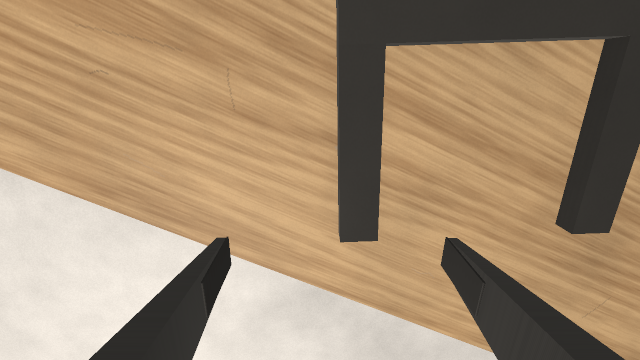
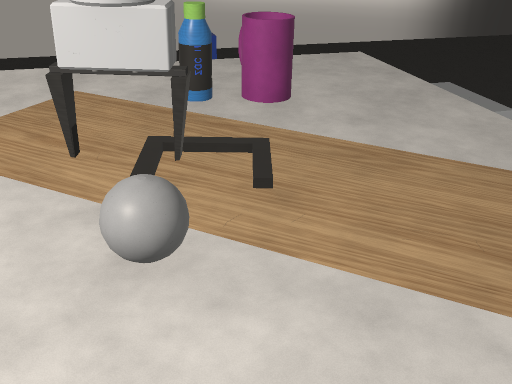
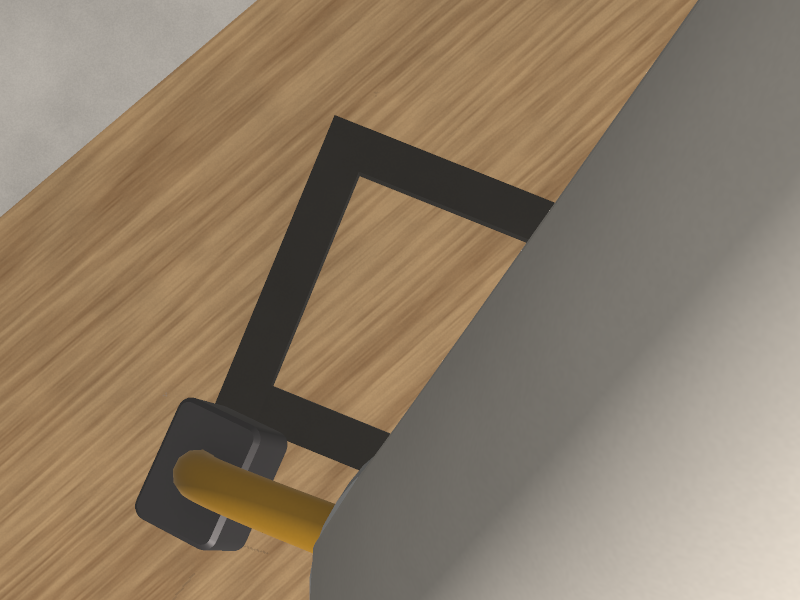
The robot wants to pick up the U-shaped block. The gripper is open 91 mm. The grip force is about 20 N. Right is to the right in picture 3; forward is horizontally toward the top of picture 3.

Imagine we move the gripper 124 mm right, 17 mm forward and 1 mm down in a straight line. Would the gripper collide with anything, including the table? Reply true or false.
true
